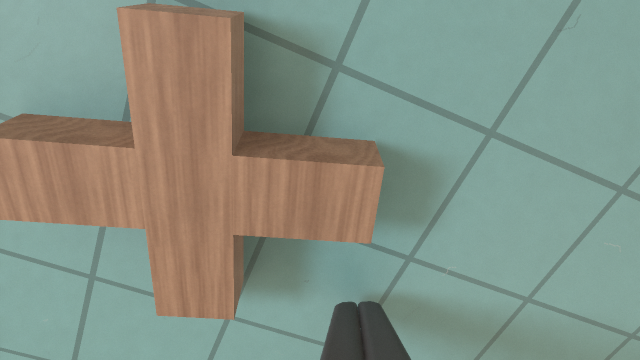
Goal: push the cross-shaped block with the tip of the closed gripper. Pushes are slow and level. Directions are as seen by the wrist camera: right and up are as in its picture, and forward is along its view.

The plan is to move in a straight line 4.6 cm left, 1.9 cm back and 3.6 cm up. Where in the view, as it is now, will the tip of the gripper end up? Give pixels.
[167, 186]

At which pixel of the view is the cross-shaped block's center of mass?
[196, 178]

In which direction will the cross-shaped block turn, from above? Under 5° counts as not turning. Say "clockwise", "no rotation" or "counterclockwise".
clockwise
